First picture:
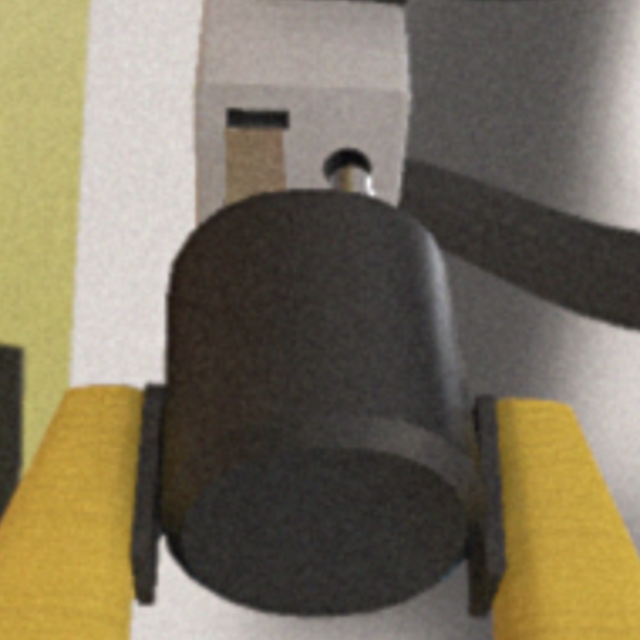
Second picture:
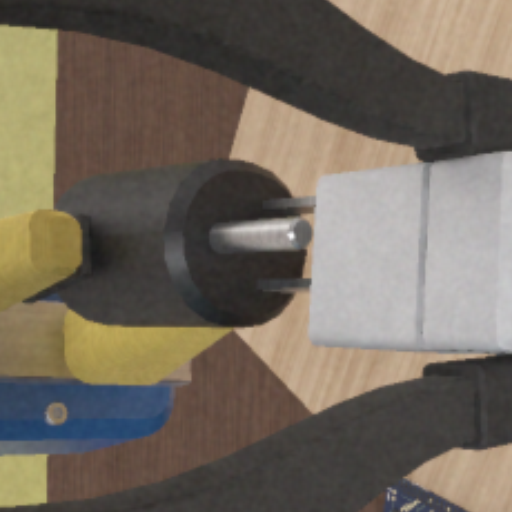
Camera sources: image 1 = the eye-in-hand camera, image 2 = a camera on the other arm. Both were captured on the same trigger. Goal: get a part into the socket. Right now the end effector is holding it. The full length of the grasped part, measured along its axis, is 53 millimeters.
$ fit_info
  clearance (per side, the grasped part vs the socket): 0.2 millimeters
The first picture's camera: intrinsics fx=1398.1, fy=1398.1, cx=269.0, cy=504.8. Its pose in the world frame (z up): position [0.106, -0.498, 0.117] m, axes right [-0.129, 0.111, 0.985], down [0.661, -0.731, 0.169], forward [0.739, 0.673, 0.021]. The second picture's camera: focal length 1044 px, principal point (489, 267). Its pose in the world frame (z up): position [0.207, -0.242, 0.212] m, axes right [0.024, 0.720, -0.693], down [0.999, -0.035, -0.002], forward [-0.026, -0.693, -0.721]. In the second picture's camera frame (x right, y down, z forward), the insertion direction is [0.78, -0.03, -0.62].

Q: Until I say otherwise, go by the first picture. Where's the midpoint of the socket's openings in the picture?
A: (298, 166)
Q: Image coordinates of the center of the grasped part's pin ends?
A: (297, 182)
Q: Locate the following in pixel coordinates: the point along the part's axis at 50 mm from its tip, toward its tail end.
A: (322, 510)
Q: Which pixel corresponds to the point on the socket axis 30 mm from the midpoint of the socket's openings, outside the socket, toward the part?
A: (296, 331)
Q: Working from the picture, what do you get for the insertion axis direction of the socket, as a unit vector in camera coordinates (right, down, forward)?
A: [0.02, -0.74, 0.67]
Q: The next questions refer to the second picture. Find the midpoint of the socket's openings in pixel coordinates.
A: (378, 268)
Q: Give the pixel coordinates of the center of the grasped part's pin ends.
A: (332, 238)
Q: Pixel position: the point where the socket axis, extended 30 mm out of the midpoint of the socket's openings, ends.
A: (242, 275)
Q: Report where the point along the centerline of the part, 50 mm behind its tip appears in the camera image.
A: (125, 250)
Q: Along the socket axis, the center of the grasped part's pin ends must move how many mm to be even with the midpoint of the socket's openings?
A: 10.1 mm
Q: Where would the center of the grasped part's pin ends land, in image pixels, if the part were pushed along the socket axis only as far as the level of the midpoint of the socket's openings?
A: (381, 234)
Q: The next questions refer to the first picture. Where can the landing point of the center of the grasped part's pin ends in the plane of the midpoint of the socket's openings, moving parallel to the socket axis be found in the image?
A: (298, 131)
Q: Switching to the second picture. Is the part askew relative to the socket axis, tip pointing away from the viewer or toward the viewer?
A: Away
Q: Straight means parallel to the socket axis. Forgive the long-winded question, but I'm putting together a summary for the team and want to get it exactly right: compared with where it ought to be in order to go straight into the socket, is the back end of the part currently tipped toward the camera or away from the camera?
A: Toward
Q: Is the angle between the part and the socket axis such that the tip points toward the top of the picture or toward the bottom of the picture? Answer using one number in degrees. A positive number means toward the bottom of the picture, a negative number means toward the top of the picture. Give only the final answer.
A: 1
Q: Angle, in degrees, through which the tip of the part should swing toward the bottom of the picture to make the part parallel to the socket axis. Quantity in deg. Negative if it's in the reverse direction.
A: -1
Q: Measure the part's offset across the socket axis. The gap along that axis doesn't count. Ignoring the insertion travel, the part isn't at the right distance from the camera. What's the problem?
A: It's too far from the camera.
